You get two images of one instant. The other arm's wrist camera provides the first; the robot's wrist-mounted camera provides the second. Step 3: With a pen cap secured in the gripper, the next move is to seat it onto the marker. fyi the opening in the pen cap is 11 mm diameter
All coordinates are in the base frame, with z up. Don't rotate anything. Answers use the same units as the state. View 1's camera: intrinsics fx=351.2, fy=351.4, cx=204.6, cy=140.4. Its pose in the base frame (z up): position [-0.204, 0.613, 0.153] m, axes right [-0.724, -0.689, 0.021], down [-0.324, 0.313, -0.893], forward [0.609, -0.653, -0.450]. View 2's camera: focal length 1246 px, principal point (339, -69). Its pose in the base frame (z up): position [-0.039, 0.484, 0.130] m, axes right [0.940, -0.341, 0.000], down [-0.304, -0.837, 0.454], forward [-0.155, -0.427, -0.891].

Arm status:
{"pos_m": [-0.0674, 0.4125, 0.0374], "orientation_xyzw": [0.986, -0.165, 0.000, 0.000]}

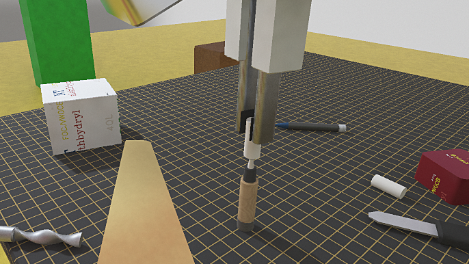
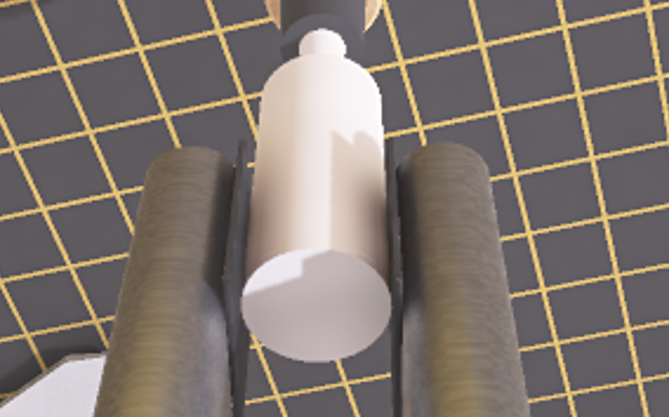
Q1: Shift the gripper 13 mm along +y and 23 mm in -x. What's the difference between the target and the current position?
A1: [-0.0230, 0.0130, 0.0000]
